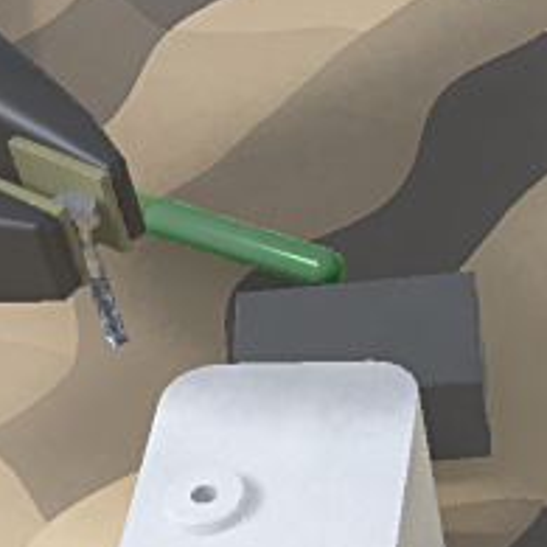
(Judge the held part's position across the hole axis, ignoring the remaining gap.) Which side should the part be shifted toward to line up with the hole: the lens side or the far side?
the lens side

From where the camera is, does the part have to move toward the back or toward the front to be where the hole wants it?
front

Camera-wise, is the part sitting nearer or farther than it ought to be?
farther

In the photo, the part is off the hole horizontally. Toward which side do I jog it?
The right side

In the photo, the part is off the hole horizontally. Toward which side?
The left side

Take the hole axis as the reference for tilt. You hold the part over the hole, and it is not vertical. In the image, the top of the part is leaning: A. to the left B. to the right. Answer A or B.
A

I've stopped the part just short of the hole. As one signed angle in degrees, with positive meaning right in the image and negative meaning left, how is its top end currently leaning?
-2°
